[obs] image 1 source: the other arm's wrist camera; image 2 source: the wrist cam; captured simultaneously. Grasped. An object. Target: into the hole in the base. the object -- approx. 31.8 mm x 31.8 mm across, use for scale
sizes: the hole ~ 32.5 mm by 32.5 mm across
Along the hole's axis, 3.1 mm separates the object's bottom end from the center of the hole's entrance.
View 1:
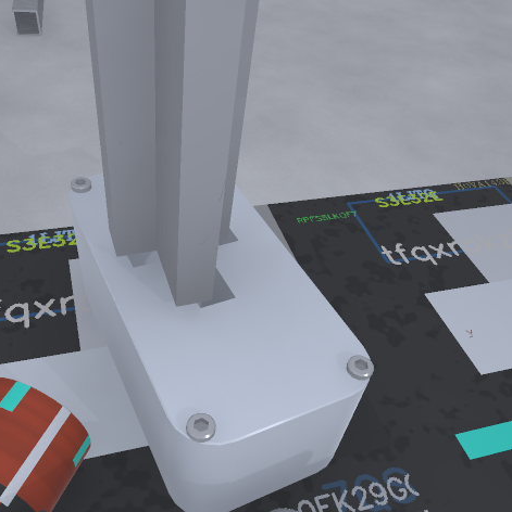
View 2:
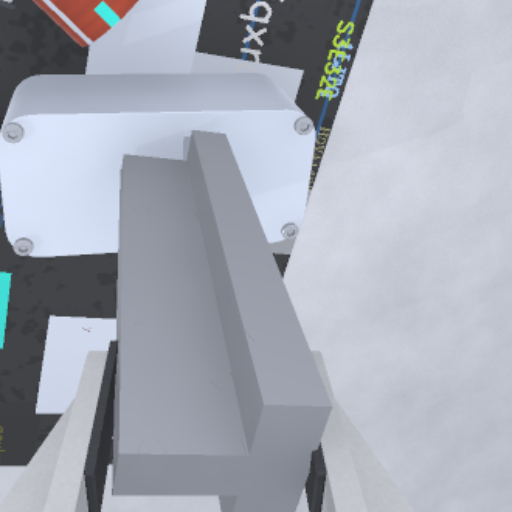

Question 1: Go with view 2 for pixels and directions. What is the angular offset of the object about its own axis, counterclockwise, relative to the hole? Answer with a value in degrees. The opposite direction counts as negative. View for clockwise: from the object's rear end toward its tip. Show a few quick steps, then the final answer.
Across its tip, its midline runs from (121, 167) to (216, 176)
Matched to the hole, that would run from (121, 172) to (217, 171)
So it's rolled about 7° clockwise
Answer: -7

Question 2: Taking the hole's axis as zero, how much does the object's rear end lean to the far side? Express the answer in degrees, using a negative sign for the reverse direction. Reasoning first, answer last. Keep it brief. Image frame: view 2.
If it were straight, the object would be seen about 28° from end-on
It's seen about 27° from end-on
Its rear end leans 28 - 27 = 1° to the near side, so its tip points to the far side
Answer: -1

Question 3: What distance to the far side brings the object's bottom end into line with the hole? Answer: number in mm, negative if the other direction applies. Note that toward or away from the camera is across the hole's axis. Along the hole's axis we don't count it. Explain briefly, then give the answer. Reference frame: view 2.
View 2: tip at (169, 172), hole at (168, 180)
View 1: tip at (178, 259), hole at (194, 263)
Let g be the gap along the axis, d the offset away from view 2's camera, and s the offset to the right in view 2
s ≈ 1.1 mm
In view 2 it looks -2.6 mm out along the axis: 0.49 g + 0.87 d = -2.6
In view 1 it looks 0.8 mm out along the axis: 0.73 g + 0.43 d + 0.52 s = 0.8
Solving: g = 3.1 mm, d = -4.7 mm
Answer: 4.7

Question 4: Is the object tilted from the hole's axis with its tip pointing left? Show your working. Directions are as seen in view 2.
Tip at (169, 172)
50 mm back along its center line: (183, 262)
If it were straight, that would be at (195, 262)
The difference has a component of 11.5 px left
At about 3.98 px/mm, that's 11.5 / 3.98 = 2.9 mm
Its rear end leans asin(2.9 / 50) = 3° that way, so its tip points right
Answer: no
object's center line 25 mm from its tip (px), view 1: (180, 185)
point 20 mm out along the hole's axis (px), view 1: (196, 205)
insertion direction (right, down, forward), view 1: [-0.08, 0.65, 0.75]
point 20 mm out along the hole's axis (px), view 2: (177, 211)
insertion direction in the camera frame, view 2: [-0.18, -0.41, 0.90]
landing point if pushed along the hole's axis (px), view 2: (168, 167)
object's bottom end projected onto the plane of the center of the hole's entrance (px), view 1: (178, 268)
